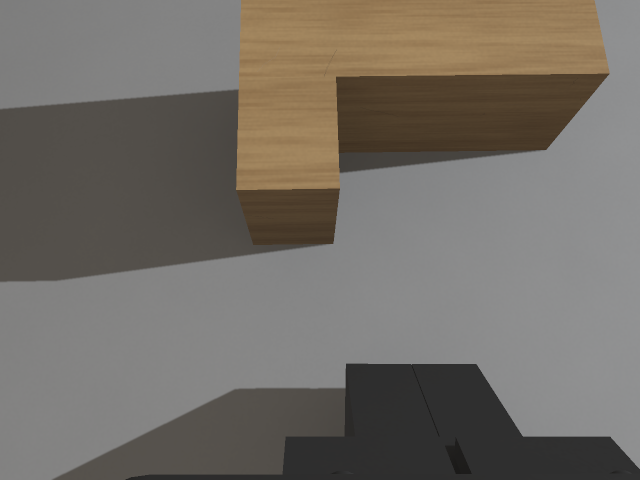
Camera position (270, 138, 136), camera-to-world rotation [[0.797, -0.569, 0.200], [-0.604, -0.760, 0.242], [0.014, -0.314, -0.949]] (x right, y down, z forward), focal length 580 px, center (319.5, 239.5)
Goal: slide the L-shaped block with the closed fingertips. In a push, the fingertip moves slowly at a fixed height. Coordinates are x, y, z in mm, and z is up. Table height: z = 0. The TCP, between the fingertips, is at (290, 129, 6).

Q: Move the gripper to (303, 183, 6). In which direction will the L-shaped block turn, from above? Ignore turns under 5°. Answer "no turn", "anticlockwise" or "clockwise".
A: clockwise

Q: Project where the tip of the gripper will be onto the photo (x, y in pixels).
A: (306, 188)
